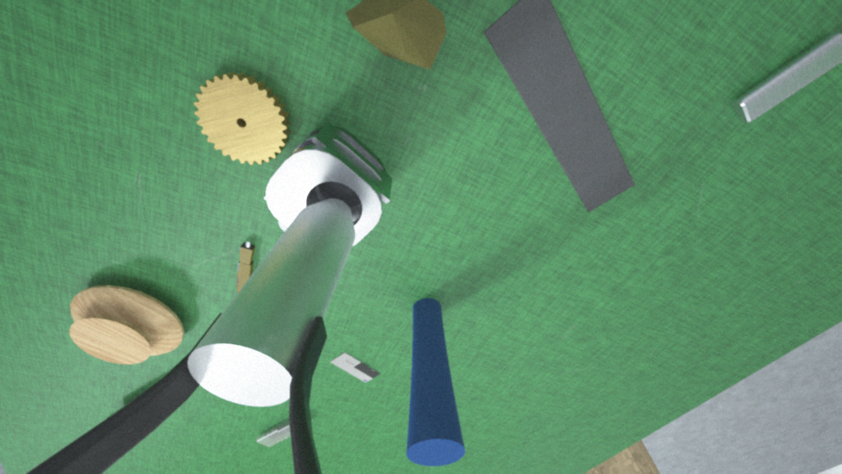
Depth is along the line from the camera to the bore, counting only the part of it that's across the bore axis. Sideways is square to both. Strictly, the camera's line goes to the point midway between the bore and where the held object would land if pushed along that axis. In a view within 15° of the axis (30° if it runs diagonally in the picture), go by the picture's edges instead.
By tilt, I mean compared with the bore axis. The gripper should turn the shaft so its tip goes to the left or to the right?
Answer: So the tip goes to the left.

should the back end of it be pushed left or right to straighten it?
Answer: right

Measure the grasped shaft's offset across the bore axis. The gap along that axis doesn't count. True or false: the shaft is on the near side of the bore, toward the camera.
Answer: False

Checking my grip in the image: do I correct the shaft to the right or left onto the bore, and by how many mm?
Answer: Left, 2 mm
